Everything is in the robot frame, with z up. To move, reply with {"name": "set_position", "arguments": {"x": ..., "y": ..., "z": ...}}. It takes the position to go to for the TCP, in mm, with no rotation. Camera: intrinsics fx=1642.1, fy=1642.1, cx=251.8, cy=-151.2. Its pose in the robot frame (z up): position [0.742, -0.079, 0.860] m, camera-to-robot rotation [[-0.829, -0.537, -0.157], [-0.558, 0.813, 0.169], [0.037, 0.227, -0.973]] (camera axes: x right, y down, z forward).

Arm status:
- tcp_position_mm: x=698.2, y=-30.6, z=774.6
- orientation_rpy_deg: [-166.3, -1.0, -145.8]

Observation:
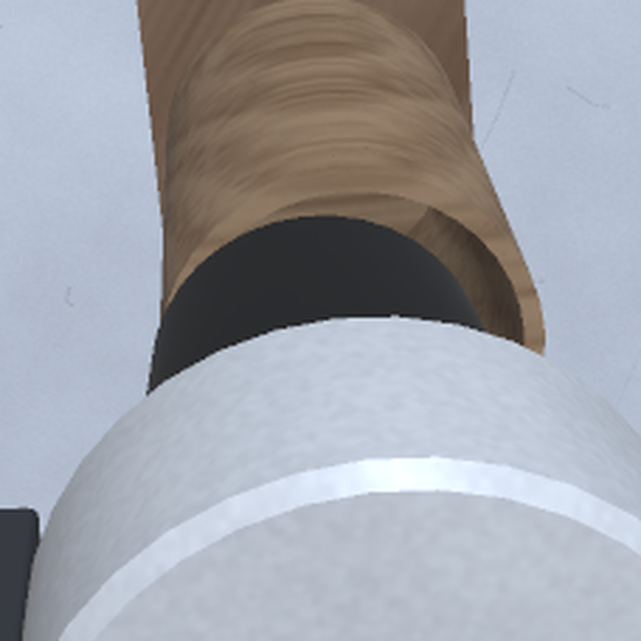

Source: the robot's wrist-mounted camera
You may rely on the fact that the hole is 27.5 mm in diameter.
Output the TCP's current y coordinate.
-30.6

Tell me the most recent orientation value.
[-166.3, -1.0, -145.8]
